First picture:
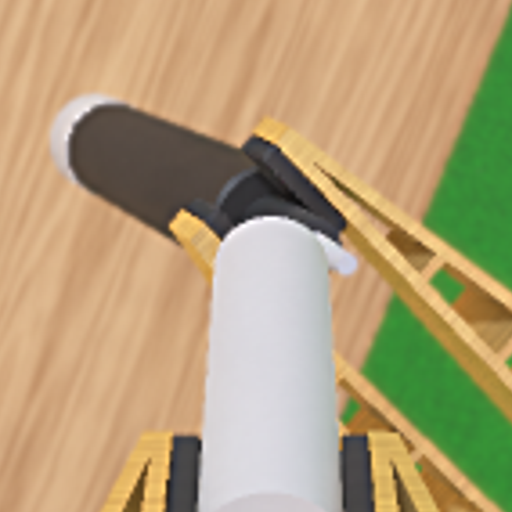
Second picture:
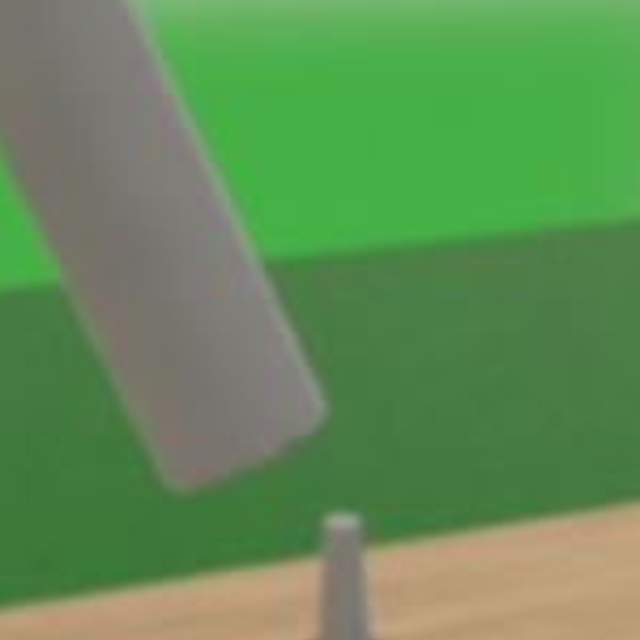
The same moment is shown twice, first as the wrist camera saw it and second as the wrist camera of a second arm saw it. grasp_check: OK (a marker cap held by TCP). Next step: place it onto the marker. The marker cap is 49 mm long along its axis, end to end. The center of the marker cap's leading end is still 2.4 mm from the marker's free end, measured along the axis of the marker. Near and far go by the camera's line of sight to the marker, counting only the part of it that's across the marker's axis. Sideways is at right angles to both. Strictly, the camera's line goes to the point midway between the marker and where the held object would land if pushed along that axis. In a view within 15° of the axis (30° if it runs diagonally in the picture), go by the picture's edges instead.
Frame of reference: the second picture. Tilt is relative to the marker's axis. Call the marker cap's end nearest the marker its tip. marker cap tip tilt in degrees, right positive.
24

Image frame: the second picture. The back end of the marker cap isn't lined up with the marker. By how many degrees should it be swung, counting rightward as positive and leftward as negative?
+24°

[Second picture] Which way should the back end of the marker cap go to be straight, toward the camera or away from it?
Toward the camera, by 5°.

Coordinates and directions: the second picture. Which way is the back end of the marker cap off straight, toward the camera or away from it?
Away from the camera, by 5°.

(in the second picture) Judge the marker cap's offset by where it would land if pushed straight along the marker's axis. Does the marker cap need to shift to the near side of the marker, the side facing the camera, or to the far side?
near

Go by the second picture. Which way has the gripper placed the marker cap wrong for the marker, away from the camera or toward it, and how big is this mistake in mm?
Away from the camera, 7 mm.

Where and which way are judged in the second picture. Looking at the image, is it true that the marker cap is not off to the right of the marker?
Yes

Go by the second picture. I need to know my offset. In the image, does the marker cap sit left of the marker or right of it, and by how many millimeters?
Left of it, 6 mm
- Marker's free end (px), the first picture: [347, 264]
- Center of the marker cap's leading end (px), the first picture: [271, 267]
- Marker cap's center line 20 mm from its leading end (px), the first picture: [270, 365]
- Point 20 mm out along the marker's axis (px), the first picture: [432, 306]
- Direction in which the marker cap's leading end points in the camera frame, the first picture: [0.00, -0.54, 0.84]
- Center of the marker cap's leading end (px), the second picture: [248, 449]
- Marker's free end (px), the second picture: [342, 521]
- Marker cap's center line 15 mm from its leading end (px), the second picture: [142, 235]
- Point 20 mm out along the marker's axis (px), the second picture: [338, 191]
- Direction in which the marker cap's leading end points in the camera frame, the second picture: [0.43, 0.85, 0.32]
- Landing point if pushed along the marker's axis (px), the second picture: [249, 484]
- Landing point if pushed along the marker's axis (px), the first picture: [263, 263]

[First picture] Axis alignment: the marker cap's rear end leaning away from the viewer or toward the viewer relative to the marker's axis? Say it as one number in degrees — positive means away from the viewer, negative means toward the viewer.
-11

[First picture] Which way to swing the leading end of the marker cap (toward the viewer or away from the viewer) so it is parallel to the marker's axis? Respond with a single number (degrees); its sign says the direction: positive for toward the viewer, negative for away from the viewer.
+11
